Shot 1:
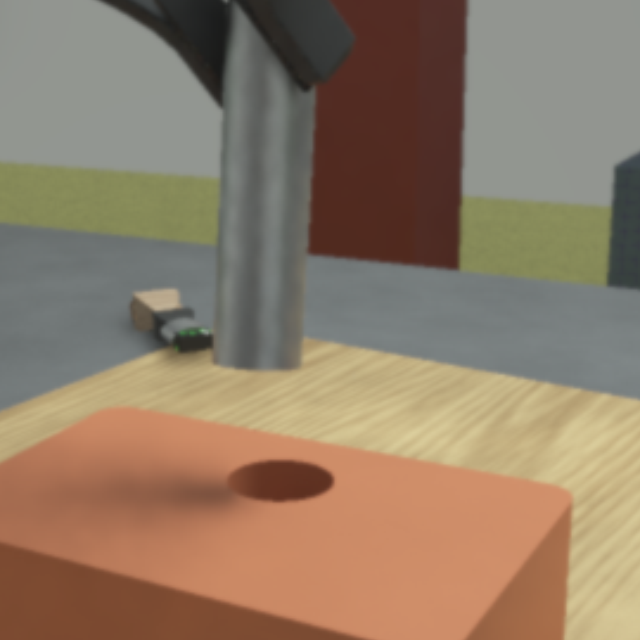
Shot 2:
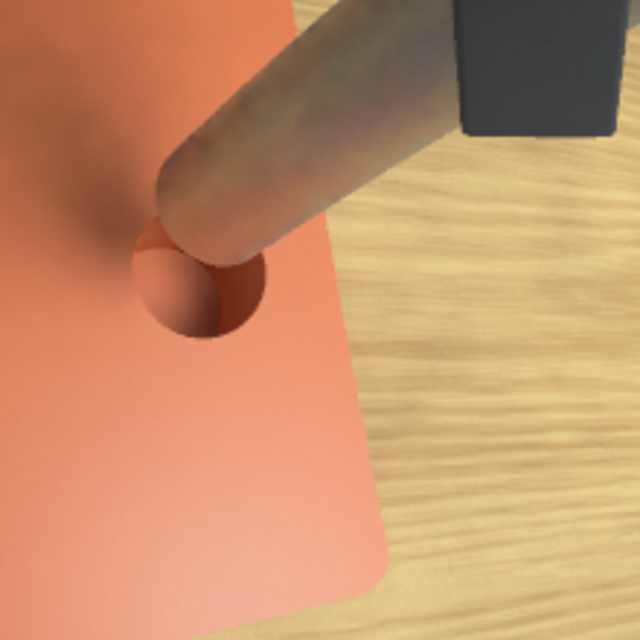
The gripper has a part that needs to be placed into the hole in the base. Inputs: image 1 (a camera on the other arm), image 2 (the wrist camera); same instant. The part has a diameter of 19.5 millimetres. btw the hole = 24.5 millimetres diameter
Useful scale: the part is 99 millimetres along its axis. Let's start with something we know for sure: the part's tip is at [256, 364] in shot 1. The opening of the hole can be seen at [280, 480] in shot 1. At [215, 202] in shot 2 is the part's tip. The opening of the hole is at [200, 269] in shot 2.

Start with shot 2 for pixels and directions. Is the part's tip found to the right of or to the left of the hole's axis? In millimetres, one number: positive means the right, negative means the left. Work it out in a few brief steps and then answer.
Leading end at [215, 202], hole at [200, 269]
Gap along the axis ≈ 28.7 mm
Pushed straight in, it lands at [168, 257]
Its miss has a component of 33.3 px to the left
Scale that way ≈ 5.57 px/mm
Offset = 33.3 / 5.57 = 6.0 mm
Answer: -6.0
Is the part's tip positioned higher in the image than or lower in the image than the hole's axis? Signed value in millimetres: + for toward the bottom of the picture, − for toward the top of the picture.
-1.2
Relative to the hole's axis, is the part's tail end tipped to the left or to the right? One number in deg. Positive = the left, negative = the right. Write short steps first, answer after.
Leading end at [215, 202]
30 mm back along its center line: [328, 114]
If it were straight, that would be at [290, 119]
The difference has a component of 39.8 px to the right
At about 7.89 px/mm, that's 39.8 / 7.89 = 5.0 mm
Its tail end leans asin(5.0 / 30) = 10° that way, so its leading end points to the left
Answer: -10
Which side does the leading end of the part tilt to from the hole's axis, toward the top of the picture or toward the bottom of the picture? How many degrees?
Down, 4 degrees
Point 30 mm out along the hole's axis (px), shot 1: [279, 353]
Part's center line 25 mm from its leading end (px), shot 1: [262, 249]
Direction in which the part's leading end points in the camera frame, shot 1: [-0.04, 0.99, 0.12]
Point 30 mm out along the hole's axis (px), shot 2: [256, 214]
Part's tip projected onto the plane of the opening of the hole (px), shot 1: [258, 486]
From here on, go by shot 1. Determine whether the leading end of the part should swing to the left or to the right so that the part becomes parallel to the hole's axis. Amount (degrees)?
Right, 3 degrees
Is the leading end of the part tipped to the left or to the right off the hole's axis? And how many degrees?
Left, 3 degrees
